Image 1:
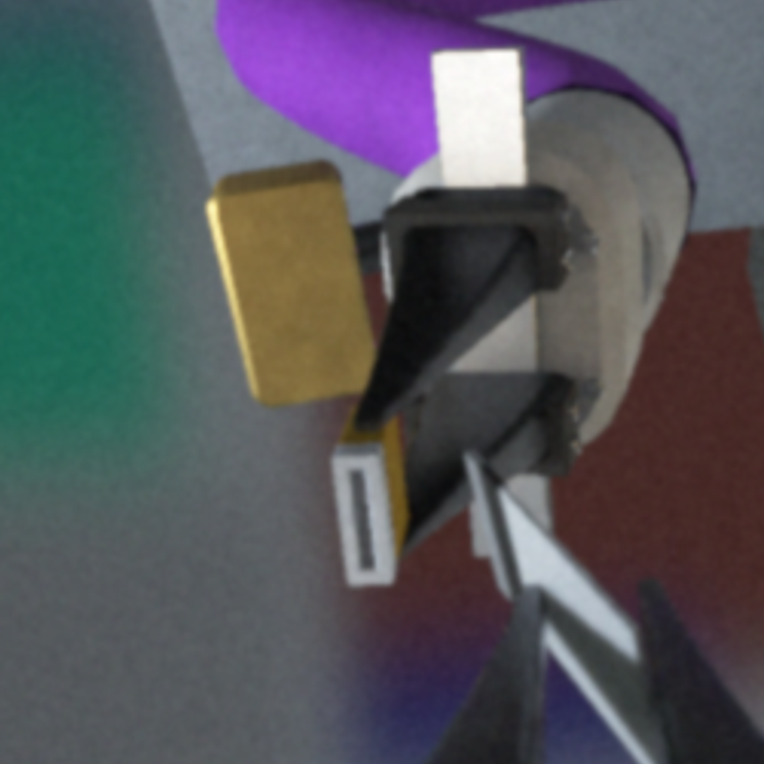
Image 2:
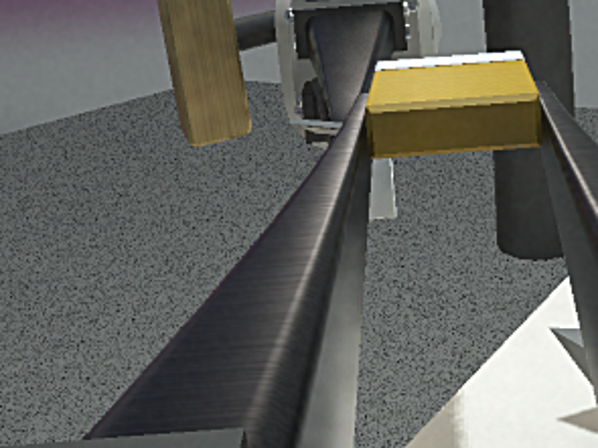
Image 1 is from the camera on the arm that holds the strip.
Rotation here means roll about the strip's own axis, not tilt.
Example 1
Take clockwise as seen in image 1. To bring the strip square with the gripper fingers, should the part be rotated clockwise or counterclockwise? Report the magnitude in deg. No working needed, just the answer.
Clockwise, 9.2 degrees
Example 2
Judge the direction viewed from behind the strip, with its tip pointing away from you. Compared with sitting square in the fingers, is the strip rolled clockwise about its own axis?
No
